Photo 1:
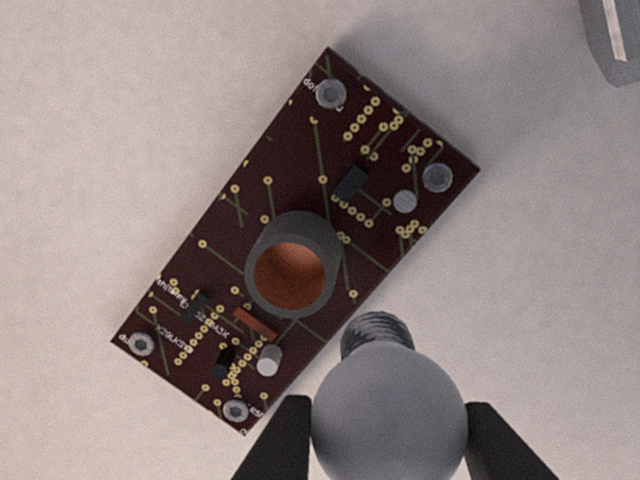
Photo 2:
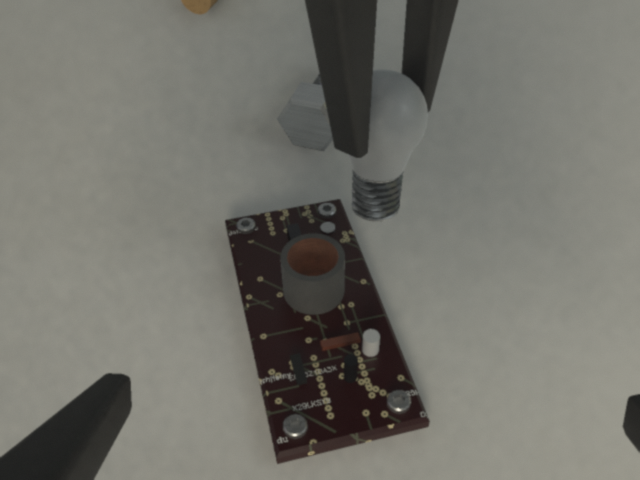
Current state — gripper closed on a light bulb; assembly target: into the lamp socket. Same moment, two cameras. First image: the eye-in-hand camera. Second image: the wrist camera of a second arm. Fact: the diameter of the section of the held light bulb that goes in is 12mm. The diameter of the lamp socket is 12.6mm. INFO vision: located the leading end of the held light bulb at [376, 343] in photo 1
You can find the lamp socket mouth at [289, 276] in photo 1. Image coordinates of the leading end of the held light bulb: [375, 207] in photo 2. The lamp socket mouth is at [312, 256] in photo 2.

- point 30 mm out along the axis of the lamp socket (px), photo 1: [254, 363]
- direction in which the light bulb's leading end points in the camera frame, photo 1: [0.02, -0.28, 0.96]
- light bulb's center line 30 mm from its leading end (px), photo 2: [382, 95]
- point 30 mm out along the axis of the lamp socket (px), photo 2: [309, 162]
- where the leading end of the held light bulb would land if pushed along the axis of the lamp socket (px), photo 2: [373, 233]
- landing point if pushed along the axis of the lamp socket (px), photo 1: [378, 319]
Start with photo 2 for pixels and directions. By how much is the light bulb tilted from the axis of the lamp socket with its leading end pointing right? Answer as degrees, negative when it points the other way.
0
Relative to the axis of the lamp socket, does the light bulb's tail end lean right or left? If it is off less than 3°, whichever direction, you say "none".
none
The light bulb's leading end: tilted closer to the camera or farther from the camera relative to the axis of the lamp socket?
closer
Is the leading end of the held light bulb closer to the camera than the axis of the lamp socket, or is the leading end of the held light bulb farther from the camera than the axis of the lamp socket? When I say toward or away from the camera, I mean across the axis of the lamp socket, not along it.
farther
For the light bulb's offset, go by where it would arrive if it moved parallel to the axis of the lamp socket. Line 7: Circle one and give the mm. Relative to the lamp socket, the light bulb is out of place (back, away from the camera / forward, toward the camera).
Back, away from the camera, 8.2 mm
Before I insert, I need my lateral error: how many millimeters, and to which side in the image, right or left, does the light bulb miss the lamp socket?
15.1 mm, right
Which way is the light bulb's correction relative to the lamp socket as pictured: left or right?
Left
